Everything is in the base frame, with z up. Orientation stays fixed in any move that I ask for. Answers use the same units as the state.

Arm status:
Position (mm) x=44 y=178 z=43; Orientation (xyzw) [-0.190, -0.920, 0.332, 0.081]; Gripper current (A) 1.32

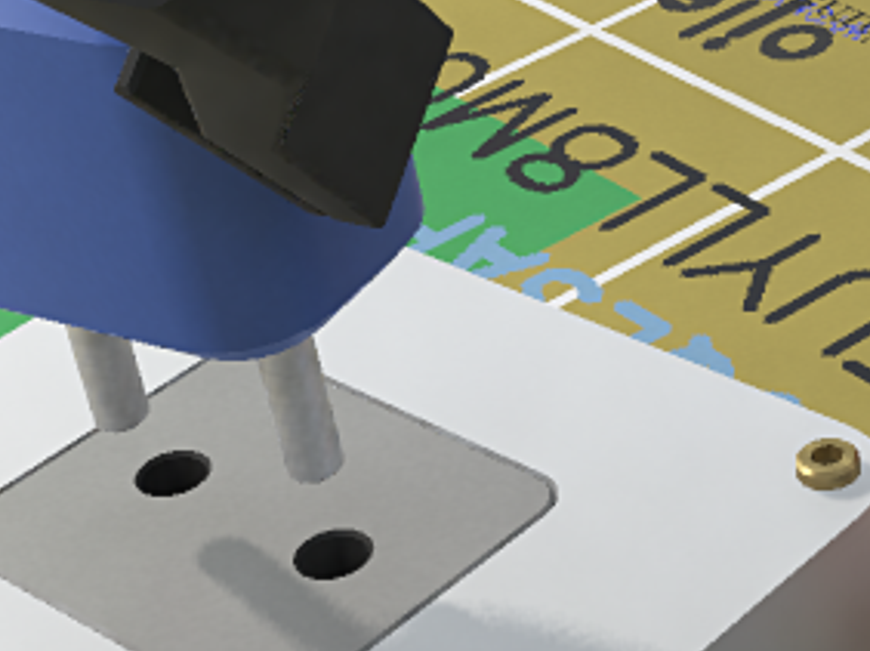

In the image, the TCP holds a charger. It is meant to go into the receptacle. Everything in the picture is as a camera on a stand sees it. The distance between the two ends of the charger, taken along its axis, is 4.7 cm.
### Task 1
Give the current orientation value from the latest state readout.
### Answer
[-0.190, -0.920, 0.332, 0.081]
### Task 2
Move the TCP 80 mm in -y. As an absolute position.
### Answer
x=44 y=98 z=43
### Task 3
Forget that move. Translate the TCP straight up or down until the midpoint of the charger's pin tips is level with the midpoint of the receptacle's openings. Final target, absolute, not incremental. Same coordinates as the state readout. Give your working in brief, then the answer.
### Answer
Now at x=44 y=178 z=43
Move by x=0 y=0 z=-8
x: 44 + 0 = 44
y: 178 + 0 = 178
z: 43 - 8 = 35
Answer: x=44 y=178 z=35
